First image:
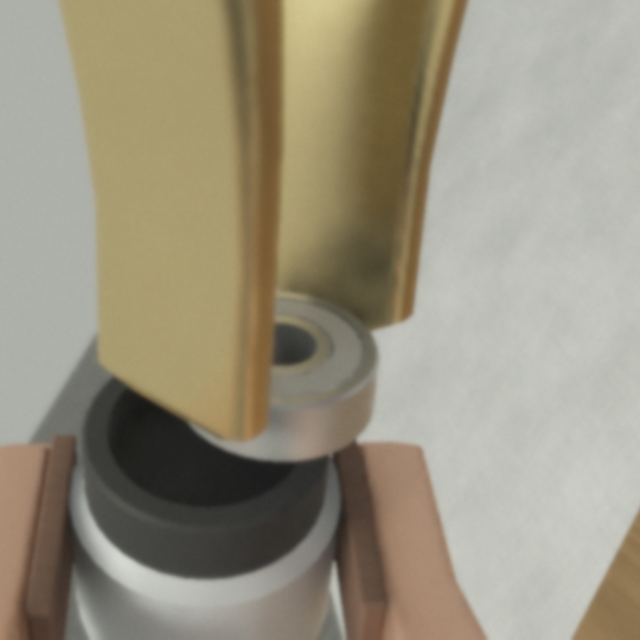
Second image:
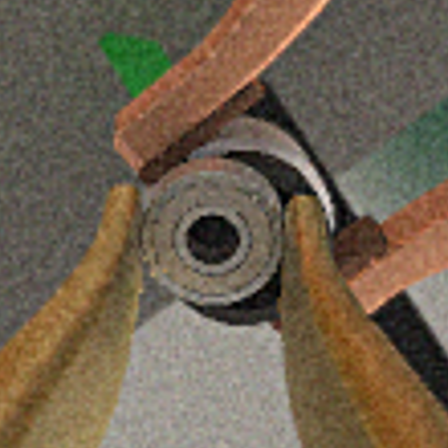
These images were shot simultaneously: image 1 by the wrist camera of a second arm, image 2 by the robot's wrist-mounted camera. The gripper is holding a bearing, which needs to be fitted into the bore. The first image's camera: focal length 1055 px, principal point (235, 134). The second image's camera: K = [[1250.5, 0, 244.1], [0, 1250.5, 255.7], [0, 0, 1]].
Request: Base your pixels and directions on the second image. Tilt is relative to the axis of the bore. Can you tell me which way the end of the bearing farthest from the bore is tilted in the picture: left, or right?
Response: Left
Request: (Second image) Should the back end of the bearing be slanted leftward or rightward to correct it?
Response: It should be slanted rightward.
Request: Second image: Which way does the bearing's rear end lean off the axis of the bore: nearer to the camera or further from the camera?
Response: Further
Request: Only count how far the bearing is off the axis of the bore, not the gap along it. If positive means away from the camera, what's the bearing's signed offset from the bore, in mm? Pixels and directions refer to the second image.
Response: -6 mm
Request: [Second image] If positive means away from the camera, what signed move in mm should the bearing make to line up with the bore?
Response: +6 mm
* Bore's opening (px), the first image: (206, 426)
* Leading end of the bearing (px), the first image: (276, 393)
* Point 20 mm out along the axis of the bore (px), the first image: (210, 260)
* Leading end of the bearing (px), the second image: (213, 223)
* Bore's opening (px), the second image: (247, 246)
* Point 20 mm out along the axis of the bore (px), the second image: (264, 297)
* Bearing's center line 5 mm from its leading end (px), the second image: (212, 237)
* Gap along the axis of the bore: 3 mm
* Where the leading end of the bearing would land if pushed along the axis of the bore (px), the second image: (211, 216)
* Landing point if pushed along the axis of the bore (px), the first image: (274, 418)
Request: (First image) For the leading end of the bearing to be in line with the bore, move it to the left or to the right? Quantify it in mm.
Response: Left, 7 mm
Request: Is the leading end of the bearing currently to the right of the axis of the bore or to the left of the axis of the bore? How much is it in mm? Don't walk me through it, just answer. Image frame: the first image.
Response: Right, 7 mm
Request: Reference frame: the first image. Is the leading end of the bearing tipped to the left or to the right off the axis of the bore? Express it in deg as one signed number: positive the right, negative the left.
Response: 0
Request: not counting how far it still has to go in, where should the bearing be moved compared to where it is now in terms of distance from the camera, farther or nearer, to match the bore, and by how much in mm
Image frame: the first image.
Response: nearer, 1 mm
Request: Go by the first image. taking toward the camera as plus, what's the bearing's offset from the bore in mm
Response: -1 mm
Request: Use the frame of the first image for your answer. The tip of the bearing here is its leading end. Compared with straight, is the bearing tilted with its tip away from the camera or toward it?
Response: It's tilted with its tip toward the camera.
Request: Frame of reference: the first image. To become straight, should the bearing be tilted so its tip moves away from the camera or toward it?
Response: It should be tilted so its tip moves away from the camera.
